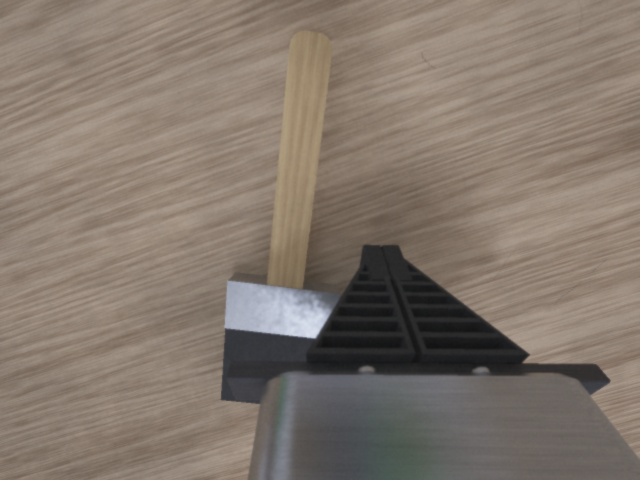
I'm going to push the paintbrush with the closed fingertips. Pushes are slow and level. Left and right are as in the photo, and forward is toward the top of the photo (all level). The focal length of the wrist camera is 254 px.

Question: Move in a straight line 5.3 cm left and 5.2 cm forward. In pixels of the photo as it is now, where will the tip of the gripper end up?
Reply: [273, 154]

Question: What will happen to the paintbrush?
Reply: It slides, and turns counterclockwise by about 20° (seen from above).
